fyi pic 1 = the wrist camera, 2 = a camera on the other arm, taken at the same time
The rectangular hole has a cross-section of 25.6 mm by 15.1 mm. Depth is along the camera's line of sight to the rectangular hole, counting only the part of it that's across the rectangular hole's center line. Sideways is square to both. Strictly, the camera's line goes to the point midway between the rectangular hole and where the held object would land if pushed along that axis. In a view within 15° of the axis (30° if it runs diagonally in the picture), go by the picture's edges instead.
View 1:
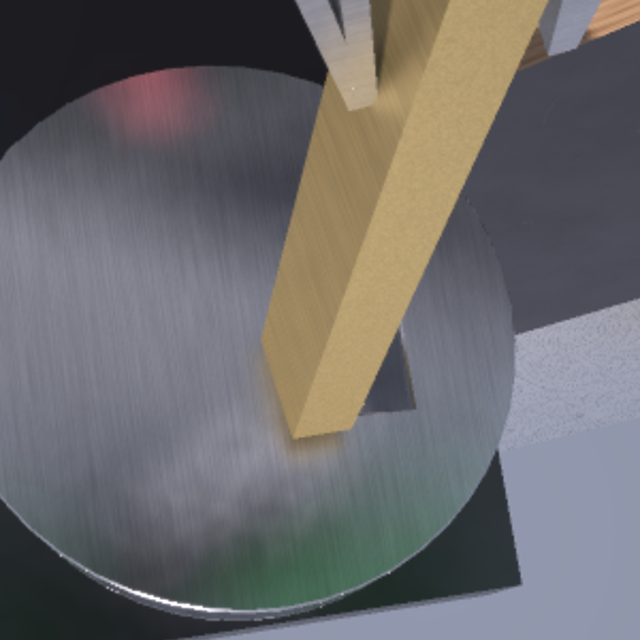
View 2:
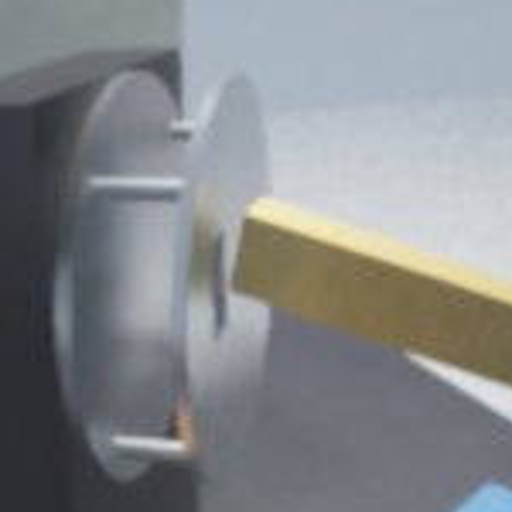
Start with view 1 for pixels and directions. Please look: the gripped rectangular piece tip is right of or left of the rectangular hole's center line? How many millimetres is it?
8.6 mm left
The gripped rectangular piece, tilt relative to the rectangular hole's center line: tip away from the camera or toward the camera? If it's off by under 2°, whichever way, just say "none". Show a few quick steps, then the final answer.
Tip at [305, 386]
50 mm back along its center line: [364, 215]
If it were straight, that would be at [338, 290]
The difference has a component of 84.5 px away from the camera
At about 6.19 px/mm, that's 84.5 / 6.19 = 13.7 mm
Its back end leans asin(13.7 / 50) = 16° that way, so its tip points toward the camera
Final answer: Toward
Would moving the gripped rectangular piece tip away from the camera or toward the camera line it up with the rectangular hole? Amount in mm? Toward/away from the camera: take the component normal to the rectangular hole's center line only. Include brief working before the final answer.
View 1: tip at [305, 386], rectangular hole at [367, 350]
View 2: tip at [243, 243], rectangular hole at [219, 288]
Let g be the gap along the axis, d the offset away from view 1's camera, and s the offset to the right in view 1
s ≈ -8.6 mm
In view 1 it looks -11.8 mm out along the axis: 0.35 g + 0.93 d + 0.06 s = -11.8
In view 2 it looks 5.5 mm out along the axis: 0.98 g - 0.04 d - 0.21 s = 5.5
Solving: g = 3.2 mm, d = -13.3 mm
Final answer: 13.3 mm away
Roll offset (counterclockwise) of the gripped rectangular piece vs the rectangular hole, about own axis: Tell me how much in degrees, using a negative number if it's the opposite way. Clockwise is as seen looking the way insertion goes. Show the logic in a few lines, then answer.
Across its tip, its midline runs from [279, 389] to [329, 382]
Matched to the rectangular hole, that would run from [279, 387] to [330, 384]
So it's rolled about 6° counterclockwise
Final answer: 6
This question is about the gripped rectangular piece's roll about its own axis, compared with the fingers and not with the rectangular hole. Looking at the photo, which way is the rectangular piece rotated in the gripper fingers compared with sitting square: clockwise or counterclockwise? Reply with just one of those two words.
counterclockwise
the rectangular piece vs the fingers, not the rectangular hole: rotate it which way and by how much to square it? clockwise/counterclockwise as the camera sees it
clockwise, 4°
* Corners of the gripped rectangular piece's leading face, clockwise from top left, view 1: [265, 344], [314, 338], [345, 428], [295, 436]
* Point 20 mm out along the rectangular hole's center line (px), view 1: [385, 316]
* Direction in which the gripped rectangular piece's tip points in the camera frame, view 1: [-0.29, 0.39, 0.87]
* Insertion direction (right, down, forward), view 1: [-0.22, 0.14, 0.97]
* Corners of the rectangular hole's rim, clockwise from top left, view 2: [224, 228], [227, 324], [214, 349], [210, 247]
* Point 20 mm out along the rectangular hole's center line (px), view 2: [301, 292]
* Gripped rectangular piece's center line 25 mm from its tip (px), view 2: [336, 274]
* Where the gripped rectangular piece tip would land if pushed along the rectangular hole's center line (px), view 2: [230, 243]
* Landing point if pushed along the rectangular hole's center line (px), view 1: [303, 390]
